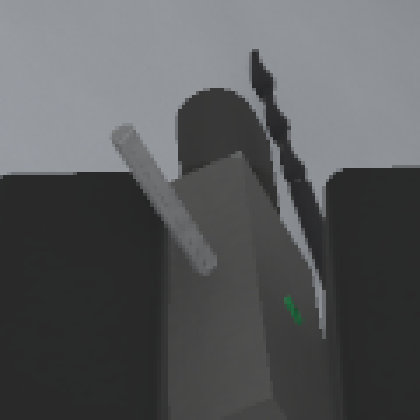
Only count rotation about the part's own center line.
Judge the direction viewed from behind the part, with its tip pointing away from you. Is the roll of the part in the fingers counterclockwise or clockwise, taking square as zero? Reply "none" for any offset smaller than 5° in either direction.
Counterclockwise
